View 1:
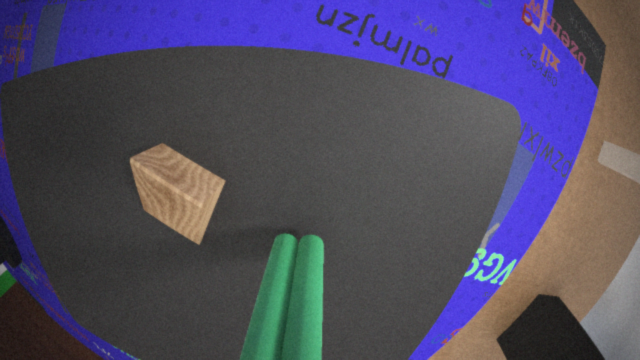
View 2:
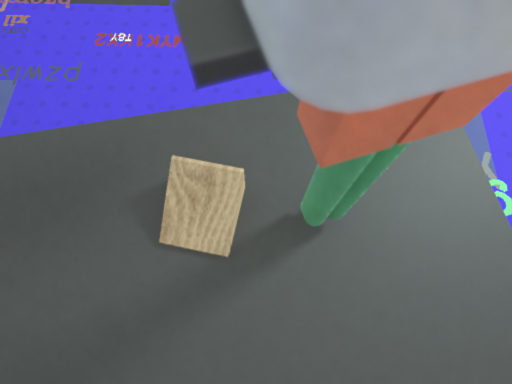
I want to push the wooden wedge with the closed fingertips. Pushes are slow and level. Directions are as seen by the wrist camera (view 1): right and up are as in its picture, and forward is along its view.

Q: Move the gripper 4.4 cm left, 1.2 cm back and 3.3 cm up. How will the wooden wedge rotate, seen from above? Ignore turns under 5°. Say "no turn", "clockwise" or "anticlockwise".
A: anticlockwise

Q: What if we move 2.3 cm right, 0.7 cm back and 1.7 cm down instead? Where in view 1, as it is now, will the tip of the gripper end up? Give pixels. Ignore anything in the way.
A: (349, 287)

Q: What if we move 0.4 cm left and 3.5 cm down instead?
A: (292, 313)

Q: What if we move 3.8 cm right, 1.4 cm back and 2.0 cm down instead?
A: (386, 297)

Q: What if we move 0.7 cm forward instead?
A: (300, 243)

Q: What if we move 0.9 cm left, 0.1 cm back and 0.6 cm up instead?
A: (278, 234)
